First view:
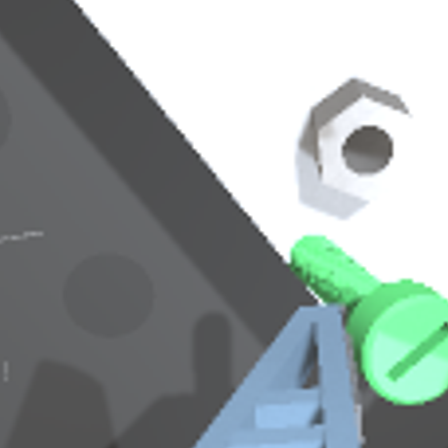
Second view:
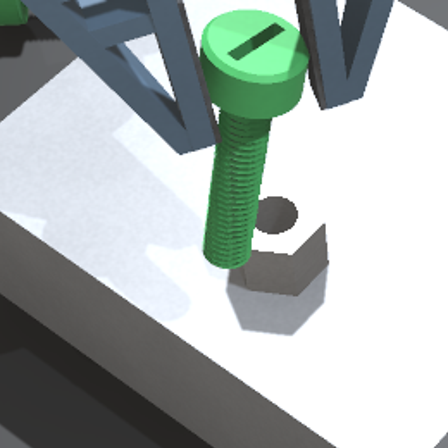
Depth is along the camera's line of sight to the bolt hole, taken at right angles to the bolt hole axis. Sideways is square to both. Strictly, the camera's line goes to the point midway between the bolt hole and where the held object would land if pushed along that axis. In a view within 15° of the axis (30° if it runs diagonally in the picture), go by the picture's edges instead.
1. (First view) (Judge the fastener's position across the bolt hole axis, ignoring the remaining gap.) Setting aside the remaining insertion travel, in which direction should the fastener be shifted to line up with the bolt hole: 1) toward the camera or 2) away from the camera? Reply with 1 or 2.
1

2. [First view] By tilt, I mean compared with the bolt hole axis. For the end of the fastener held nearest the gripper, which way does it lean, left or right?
right

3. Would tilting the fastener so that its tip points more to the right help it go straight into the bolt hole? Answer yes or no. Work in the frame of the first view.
yes

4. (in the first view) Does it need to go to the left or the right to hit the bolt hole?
right

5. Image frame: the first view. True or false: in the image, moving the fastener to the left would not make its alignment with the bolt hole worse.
False
